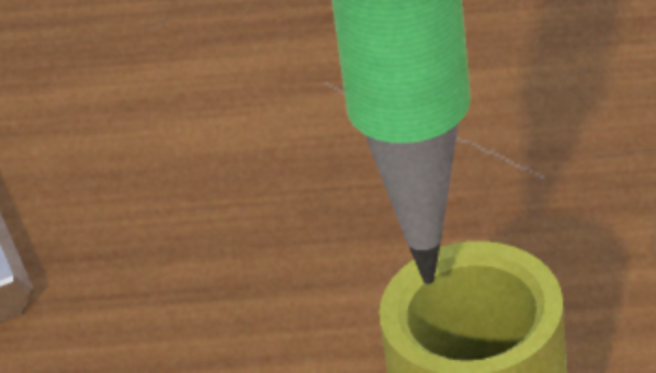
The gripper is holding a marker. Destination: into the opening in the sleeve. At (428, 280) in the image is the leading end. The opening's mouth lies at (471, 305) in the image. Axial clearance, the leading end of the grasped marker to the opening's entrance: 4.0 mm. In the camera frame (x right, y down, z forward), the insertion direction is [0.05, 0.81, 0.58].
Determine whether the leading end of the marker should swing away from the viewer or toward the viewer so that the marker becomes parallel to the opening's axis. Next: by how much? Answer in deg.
0 degrees

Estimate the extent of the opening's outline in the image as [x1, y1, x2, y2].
[406, 259, 536, 354]

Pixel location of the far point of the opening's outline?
(465, 260)

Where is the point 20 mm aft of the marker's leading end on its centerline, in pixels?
(411, 123)

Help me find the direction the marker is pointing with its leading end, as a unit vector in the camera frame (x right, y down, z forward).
[0.05, 0.81, 0.58]

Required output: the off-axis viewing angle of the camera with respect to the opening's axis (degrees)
45

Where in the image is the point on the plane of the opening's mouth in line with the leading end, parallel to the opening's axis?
(431, 309)
